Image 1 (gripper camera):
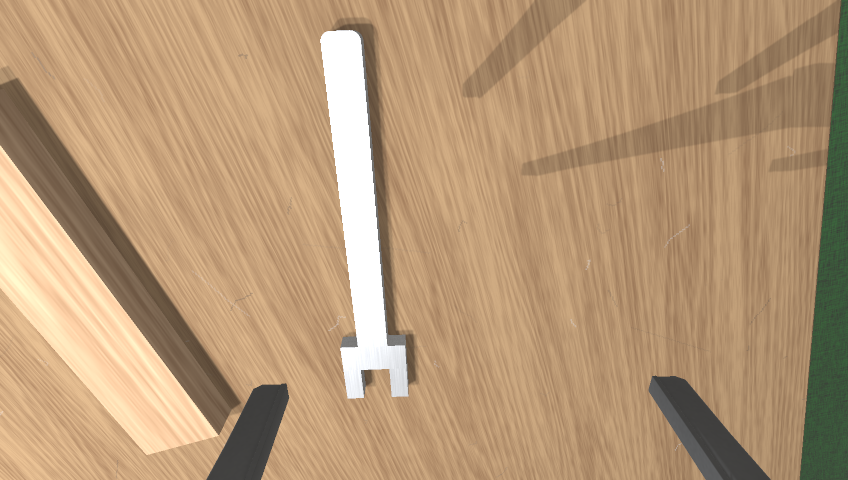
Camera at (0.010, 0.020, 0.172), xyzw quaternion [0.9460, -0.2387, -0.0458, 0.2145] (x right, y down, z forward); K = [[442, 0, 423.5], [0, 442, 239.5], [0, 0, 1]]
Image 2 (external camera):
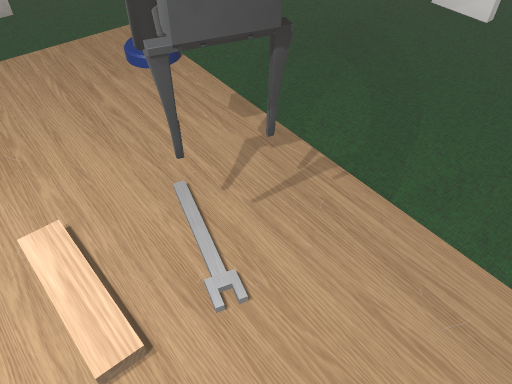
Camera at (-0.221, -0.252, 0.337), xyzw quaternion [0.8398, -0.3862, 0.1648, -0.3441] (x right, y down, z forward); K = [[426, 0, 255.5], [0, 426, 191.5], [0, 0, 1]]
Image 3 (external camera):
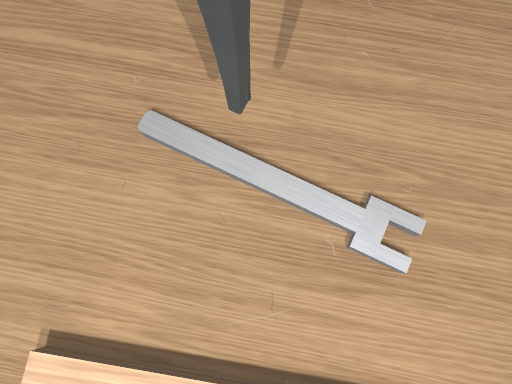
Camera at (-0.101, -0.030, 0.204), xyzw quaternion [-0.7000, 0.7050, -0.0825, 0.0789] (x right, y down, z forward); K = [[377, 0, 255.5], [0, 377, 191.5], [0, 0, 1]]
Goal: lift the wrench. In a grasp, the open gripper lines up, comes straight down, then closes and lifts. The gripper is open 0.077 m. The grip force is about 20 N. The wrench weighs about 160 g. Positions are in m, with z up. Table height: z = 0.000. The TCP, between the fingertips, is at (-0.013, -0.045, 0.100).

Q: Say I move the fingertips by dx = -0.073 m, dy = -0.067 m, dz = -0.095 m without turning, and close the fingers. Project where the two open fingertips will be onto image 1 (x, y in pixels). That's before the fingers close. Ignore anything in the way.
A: (297, 392) and (452, 388)

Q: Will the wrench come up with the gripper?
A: Yes

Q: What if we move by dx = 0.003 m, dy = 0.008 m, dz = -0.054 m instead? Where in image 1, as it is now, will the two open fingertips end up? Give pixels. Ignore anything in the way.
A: (324, 243) and (569, 239)

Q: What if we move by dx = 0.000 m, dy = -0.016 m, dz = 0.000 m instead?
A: (330, 437) and (669, 430)

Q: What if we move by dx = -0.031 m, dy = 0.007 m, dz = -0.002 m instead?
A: (157, 412) and (502, 405)

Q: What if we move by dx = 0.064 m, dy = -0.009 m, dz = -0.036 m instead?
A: (542, 223) and (830, 218)

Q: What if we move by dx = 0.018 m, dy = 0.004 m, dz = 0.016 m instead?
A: (339, 402) and (793, 392)
